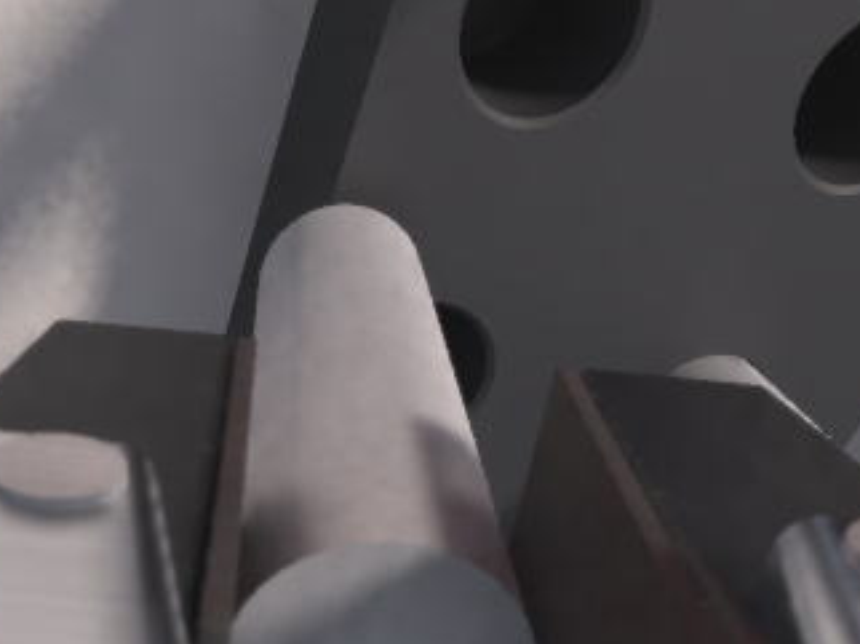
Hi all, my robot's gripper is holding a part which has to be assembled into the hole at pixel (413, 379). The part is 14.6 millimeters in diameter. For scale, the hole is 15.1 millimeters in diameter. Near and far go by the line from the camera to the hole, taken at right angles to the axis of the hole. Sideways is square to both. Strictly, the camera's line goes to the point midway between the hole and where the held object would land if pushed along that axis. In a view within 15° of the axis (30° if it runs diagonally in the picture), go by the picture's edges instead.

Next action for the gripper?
Tilt the part's back end 7° to the right and 12° further from the camera, pivoting on its leading end. Shift the part 1.7 mm to the right and 14.7 mm further from the camera. Then slide it straight in.
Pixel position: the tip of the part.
(339, 288)
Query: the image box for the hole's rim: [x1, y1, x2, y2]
[338, 308, 488, 445]
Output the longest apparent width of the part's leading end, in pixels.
167
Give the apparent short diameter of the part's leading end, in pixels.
156
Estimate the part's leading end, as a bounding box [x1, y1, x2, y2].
[258, 204, 421, 365]
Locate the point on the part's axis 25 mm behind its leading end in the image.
(349, 393)
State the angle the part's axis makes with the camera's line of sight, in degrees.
17
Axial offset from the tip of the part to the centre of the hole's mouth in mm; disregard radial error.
3.2 mm
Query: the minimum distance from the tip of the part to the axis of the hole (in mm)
14.8
